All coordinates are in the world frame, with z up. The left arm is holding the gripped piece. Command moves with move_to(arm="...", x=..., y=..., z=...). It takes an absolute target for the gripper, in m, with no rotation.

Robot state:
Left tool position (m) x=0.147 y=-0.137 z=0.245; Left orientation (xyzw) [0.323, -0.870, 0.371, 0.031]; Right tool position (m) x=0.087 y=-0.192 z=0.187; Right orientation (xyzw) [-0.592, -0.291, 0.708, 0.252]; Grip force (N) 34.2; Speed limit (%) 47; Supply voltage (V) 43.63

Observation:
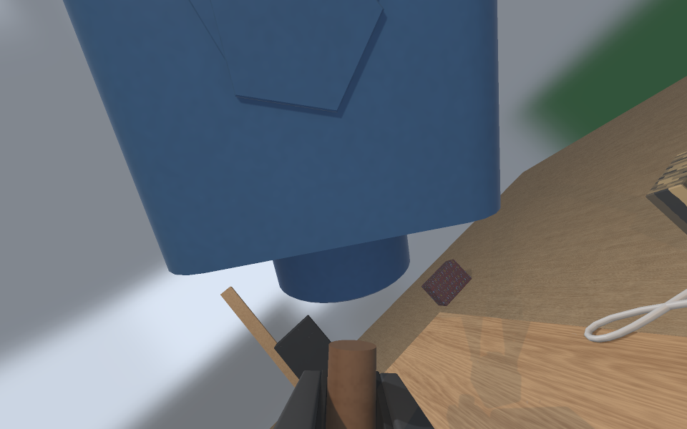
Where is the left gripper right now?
x=0.147 y=-0.137 z=0.245

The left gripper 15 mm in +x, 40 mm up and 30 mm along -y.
move_to(arm="left", x=0.162, y=-0.167, z=0.285)
